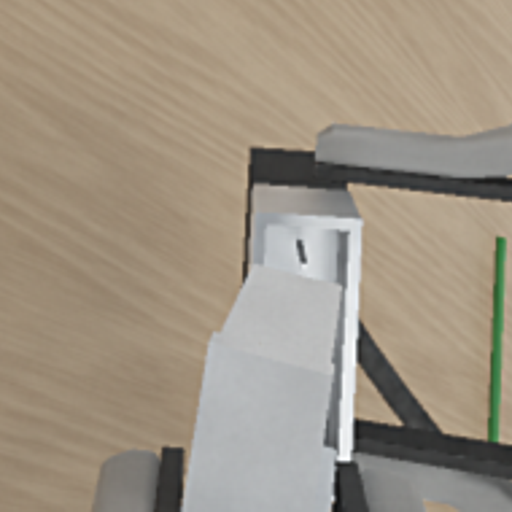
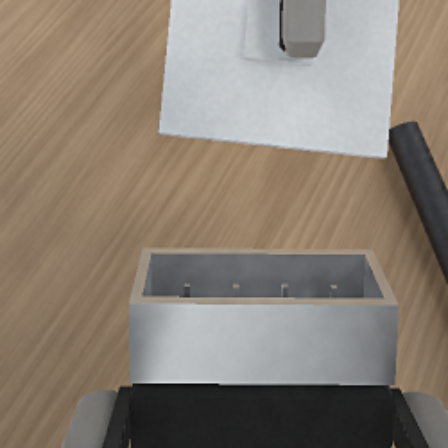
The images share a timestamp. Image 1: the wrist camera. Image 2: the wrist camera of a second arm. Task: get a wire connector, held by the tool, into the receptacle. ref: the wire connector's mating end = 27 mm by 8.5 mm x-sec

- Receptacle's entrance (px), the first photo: (301, 355)
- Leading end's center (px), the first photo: (275, 422)
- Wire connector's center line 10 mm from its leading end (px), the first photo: (260, 480)
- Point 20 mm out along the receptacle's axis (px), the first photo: (320, 470)
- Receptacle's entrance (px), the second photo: (260, 274)
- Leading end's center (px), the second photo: (270, 141)
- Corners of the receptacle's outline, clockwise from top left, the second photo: (151, 253), (365, 254), (384, 298), (141, 296)
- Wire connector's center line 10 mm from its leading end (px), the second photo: (277, 61)
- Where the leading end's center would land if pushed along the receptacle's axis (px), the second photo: (268, 257)
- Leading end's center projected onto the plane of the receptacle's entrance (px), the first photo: (267, 341)
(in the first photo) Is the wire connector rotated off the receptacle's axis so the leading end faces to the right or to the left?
Right
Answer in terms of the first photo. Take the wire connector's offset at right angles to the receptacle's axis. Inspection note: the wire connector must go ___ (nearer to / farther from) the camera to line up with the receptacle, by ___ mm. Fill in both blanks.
Farther from, 2.0 mm
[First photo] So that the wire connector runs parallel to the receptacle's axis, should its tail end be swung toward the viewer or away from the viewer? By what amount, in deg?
Away, 7°
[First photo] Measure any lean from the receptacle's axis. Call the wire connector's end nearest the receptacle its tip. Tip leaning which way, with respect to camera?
Away from the camera.
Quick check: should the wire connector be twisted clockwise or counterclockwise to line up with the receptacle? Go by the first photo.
counterclockwise
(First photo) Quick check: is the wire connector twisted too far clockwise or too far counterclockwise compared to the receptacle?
clockwise
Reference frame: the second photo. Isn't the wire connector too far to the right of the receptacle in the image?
Yes
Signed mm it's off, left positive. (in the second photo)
-1.0 mm
